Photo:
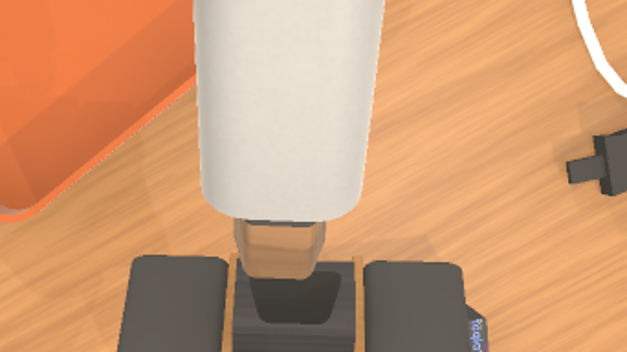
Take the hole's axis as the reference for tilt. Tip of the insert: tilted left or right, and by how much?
Left by 2°
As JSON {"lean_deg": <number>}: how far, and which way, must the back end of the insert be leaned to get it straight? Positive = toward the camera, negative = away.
{"lean_deg": 7}
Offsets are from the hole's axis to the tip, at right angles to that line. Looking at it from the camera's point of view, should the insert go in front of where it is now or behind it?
front
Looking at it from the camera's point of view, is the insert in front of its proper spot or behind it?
behind
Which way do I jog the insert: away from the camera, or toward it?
toward
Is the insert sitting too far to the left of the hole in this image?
Yes
